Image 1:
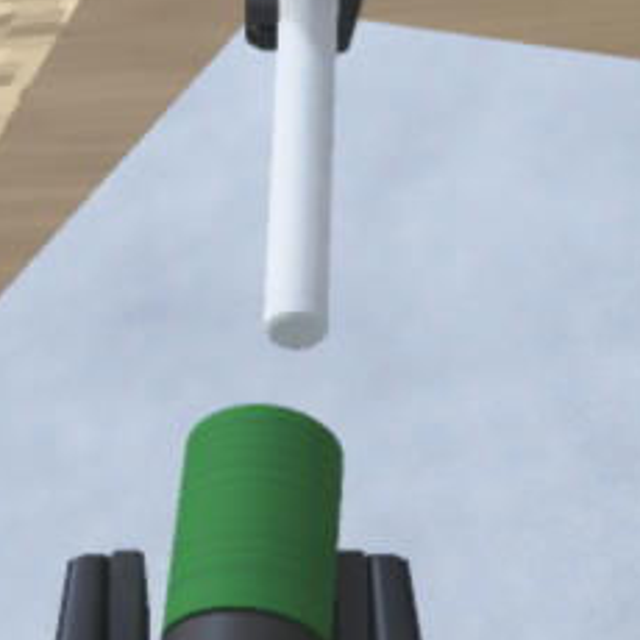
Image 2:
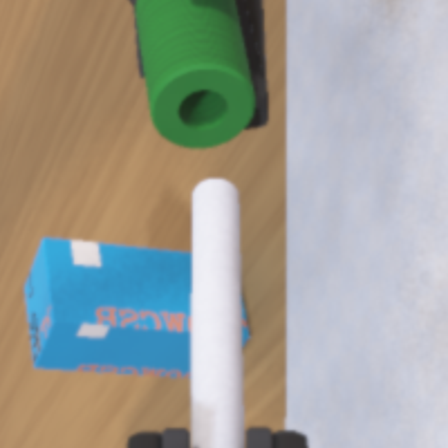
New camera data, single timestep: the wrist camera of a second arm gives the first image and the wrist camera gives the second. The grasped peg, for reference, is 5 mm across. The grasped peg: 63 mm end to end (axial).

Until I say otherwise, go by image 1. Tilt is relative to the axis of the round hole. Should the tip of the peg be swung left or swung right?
It should be swung left.
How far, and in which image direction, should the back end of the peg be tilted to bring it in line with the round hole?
3° to the right
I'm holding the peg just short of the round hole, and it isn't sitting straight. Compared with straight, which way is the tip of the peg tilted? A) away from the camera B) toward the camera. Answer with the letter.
A
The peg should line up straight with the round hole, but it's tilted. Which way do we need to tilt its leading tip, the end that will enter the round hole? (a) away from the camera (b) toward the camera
b
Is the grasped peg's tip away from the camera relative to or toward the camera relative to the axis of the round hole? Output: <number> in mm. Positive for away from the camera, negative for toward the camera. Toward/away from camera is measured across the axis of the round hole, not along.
-0.1
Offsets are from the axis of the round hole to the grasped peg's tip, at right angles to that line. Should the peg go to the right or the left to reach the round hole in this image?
The left
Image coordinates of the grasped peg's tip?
(295, 334)
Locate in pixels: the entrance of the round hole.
(265, 451)
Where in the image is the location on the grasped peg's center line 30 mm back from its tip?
(307, 43)
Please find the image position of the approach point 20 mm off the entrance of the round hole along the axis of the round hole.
(284, 256)
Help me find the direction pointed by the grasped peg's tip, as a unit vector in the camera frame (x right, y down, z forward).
[-0.04, 0.92, -0.38]
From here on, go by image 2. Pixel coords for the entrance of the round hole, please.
(203, 110)
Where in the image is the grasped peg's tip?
(215, 194)
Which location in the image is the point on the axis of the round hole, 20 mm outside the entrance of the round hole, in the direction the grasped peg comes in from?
(226, 240)
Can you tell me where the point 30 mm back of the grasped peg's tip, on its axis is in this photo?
(217, 409)
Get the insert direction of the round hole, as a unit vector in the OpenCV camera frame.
[-0.14, -0.85, 0.51]
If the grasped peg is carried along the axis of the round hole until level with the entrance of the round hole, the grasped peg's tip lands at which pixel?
(202, 120)
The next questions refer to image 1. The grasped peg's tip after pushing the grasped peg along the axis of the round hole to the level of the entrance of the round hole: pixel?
(284, 452)
